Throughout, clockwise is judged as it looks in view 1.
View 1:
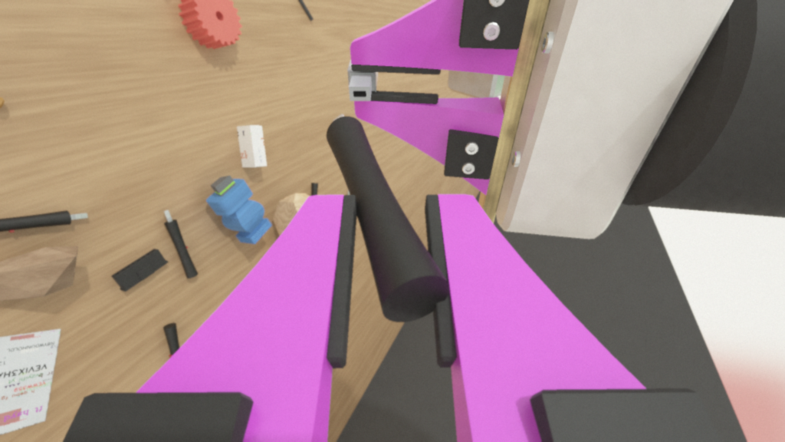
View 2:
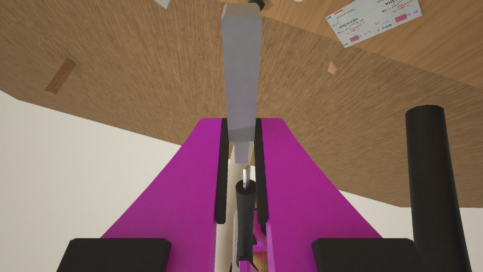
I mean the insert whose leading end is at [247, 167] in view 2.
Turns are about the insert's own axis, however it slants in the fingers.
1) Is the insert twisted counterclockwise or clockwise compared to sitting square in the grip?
Counterclockwise
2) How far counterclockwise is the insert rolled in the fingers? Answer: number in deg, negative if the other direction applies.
30
